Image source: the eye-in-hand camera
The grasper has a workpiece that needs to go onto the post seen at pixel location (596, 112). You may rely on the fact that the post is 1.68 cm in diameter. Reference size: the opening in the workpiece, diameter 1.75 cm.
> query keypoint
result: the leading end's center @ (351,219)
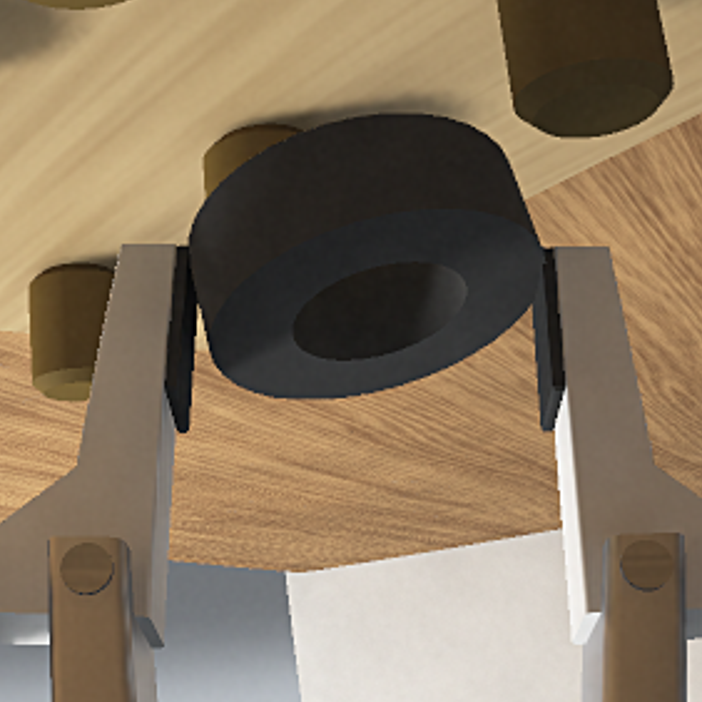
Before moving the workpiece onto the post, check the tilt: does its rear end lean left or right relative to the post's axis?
right

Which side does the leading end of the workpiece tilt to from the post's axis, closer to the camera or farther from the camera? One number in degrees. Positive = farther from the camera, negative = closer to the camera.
+12

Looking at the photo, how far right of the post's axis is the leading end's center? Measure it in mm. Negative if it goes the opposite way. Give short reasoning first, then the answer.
Leading end at (351,219), post at (596,112)
Gap along the axis ≈ 7.6 mm
Pushed straight on, it lands at (344,151)
Its miss has a component of 256.0 px left
Scale that way ≈ 9.77 px/mm
Offset = 256.0 / 9.77 = 26.2 mm
=> -26.2

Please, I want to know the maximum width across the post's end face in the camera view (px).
127

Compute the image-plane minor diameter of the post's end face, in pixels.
51

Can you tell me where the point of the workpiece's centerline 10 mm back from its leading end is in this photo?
(376,302)

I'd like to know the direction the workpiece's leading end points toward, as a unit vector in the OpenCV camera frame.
[-0.31, -0.84, 0.45]

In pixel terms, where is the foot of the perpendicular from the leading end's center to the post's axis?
(609,180)
